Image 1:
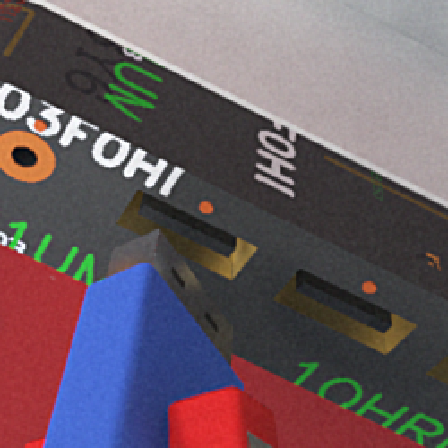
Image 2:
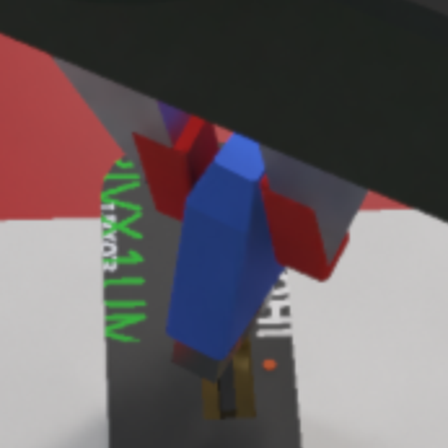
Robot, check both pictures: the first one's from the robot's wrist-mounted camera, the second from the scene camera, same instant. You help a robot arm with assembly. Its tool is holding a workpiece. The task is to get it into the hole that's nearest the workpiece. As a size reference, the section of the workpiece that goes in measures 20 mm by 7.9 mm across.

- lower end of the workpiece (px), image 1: (173, 287)
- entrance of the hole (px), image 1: (186, 235)
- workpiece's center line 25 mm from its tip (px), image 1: (152, 441)
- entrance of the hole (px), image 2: (226, 367)
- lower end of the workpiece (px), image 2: (222, 331)
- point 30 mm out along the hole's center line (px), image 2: (229, 252)
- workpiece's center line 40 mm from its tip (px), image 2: (253, 167)
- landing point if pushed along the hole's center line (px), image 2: (221, 366)
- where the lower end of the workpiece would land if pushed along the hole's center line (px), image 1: (183, 238)
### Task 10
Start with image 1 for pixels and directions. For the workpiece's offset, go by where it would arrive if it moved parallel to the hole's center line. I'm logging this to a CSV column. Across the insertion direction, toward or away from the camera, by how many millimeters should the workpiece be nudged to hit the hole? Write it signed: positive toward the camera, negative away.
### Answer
1
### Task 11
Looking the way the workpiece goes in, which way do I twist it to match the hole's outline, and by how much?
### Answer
Counterclockwise, 31°
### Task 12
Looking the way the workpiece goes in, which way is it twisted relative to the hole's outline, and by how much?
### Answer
Clockwise, 31°
